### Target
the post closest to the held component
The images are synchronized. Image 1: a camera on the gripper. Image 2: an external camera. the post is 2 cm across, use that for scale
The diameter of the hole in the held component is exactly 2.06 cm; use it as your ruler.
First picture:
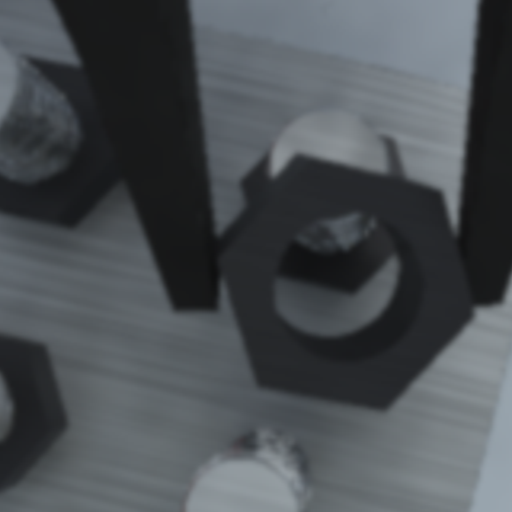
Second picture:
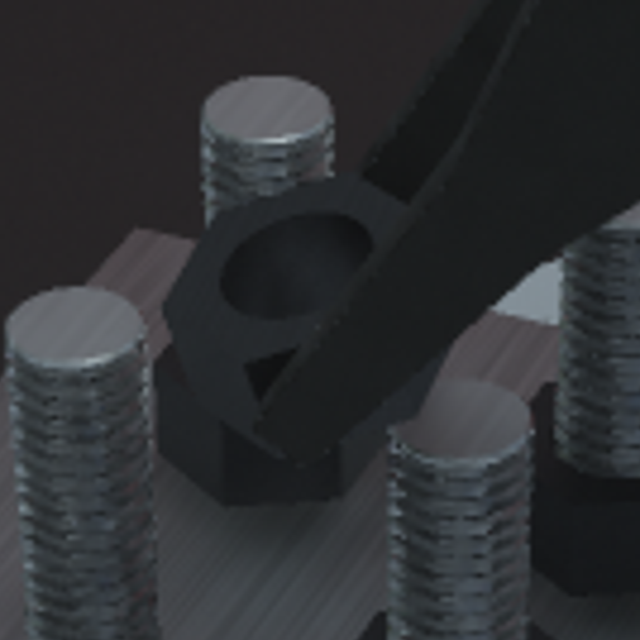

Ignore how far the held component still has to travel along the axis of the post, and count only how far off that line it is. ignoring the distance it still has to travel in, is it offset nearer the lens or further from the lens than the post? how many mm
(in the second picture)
further from the lens, 2.4 mm
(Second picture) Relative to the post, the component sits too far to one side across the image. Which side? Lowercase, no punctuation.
left
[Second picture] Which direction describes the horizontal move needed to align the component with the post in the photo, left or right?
Right
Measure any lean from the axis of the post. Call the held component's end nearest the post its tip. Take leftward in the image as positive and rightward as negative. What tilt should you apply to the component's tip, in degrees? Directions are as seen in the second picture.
15°
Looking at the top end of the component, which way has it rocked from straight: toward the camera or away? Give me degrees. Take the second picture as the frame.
Toward the camera, 7°
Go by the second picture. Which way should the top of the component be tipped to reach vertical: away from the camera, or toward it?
away
